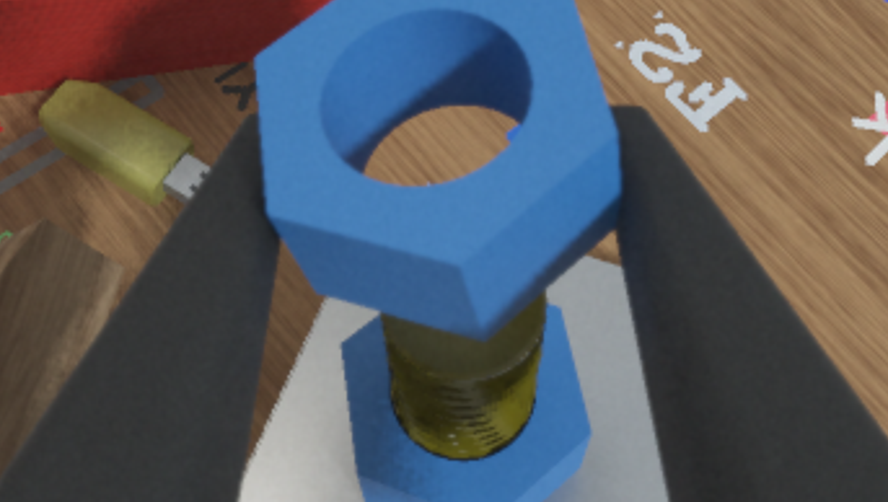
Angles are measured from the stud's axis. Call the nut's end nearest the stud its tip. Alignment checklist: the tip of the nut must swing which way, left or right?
left
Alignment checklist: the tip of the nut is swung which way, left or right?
right
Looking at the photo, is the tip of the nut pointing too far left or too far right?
It's pointing too far right.
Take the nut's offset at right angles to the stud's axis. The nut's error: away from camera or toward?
Away from the camera.
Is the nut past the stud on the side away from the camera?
Yes
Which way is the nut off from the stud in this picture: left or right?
left
